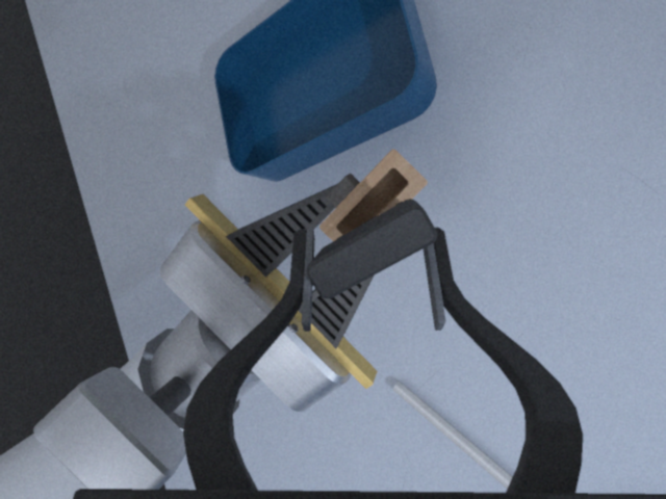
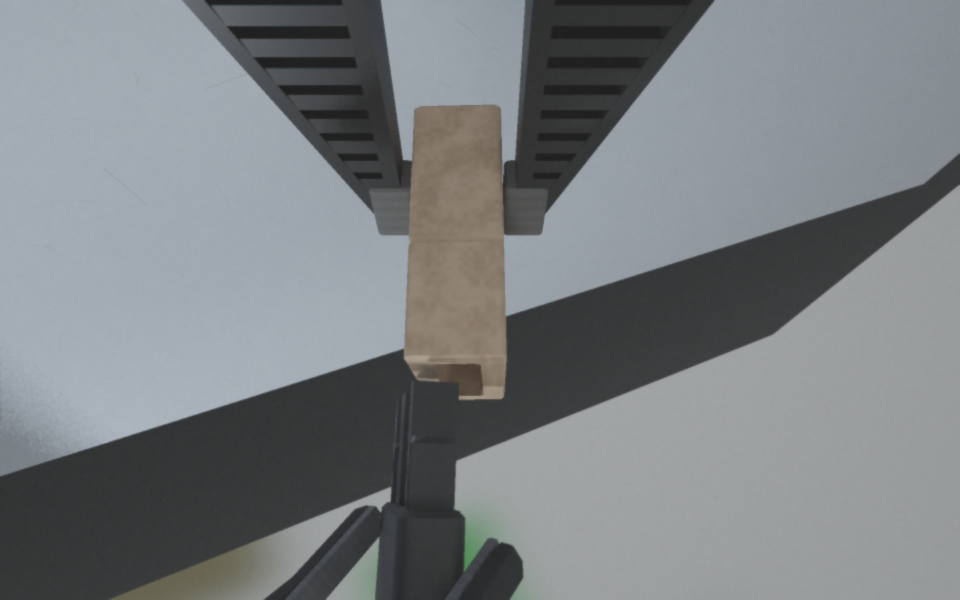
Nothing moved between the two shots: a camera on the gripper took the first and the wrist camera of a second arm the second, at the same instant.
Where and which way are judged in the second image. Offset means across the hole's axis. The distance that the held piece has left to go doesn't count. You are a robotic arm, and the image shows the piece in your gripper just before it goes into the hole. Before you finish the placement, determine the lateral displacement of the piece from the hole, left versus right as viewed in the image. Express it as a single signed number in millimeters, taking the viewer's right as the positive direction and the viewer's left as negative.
-7.0 mm

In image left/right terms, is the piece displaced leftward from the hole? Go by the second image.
Yes

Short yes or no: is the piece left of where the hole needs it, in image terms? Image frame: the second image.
Yes

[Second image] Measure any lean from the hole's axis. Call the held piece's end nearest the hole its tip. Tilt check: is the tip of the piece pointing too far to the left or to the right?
right

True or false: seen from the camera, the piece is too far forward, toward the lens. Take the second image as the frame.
True

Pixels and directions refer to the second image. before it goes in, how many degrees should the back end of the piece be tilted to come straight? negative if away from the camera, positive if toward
+3°
